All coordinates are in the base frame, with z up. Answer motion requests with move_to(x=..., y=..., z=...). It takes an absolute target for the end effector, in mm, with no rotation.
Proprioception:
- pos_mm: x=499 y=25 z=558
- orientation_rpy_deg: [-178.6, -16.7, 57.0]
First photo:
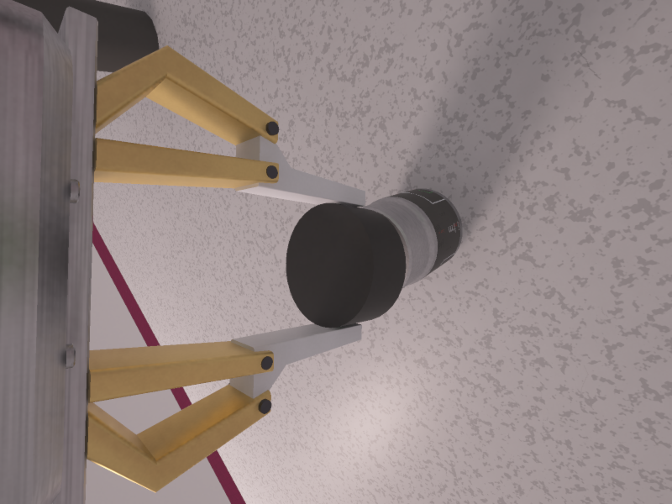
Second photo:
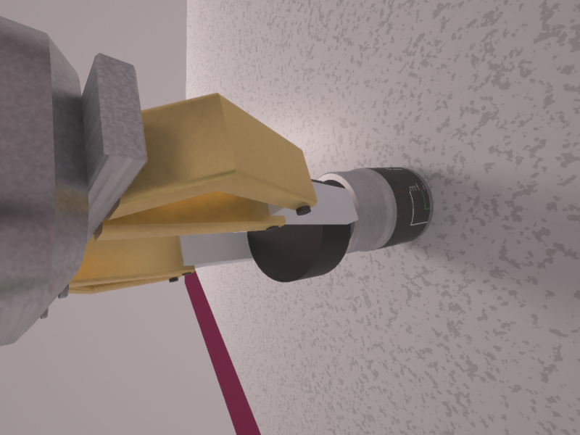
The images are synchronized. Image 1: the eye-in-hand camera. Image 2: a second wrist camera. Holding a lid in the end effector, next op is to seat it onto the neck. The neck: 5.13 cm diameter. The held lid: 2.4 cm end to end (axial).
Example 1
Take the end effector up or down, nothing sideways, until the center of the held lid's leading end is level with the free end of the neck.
move_to(x=499, y=25, z=540)
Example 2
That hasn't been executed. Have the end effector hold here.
move_to(x=499, y=25, z=558)
